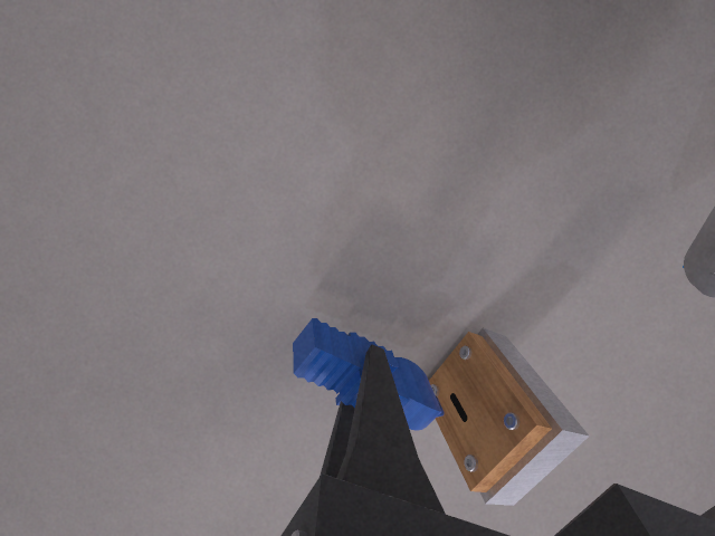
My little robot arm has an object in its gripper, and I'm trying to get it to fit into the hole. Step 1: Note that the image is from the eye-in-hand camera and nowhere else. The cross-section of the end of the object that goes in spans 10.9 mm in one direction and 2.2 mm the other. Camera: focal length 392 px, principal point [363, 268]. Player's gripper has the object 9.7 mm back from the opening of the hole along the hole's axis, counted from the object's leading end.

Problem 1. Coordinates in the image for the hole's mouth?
[458, 407]
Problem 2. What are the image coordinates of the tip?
[439, 406]
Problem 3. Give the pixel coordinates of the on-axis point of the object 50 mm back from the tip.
[310, 348]
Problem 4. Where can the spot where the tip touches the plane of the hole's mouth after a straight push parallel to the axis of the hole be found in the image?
[460, 410]
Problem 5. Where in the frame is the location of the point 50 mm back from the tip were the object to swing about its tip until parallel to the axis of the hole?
[300, 376]
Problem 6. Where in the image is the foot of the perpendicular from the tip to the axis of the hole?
[437, 402]
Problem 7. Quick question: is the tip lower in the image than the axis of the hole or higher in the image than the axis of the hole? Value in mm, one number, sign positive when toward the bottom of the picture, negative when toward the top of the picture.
1.0
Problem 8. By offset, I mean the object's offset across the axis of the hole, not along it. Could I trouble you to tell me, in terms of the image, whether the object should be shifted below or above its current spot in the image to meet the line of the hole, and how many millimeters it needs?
Above, 1.0 mm
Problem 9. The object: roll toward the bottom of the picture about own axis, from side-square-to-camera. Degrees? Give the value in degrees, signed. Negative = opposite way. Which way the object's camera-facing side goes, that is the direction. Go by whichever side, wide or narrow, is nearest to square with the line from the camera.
34
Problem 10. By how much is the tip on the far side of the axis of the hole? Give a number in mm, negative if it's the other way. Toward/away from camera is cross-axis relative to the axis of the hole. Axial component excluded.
-1.0
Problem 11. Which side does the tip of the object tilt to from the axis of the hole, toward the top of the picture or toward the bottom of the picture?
Down
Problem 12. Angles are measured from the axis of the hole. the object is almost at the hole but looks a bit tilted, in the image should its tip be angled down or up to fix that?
its tip should be angled up.
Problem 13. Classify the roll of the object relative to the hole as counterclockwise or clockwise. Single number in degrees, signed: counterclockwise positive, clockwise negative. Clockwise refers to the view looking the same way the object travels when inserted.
0
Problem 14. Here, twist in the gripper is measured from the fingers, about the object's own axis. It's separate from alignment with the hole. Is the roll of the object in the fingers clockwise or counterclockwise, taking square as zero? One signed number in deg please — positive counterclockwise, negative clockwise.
1
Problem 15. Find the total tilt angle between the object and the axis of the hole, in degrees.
9°
